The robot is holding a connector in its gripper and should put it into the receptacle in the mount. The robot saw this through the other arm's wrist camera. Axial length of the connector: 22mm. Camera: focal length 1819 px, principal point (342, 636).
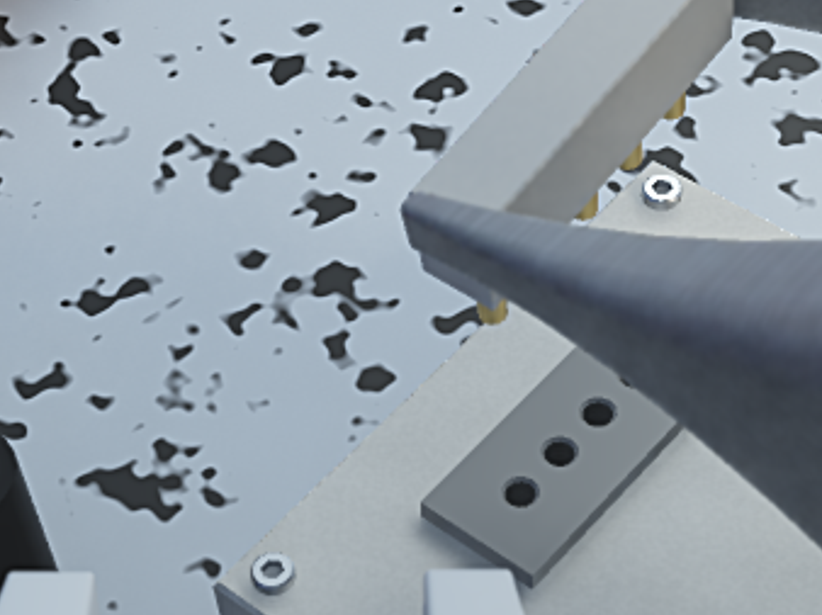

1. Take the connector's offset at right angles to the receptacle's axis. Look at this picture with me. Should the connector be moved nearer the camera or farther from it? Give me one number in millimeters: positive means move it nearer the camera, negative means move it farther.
-5 mm
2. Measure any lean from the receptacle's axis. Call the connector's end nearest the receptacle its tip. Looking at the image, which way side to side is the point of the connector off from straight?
Right
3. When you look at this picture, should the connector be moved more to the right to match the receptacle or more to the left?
right
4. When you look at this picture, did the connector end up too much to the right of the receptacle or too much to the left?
left
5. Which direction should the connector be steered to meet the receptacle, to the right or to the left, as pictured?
It should be steered to the right.
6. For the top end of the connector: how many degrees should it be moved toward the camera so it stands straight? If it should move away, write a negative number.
-7°
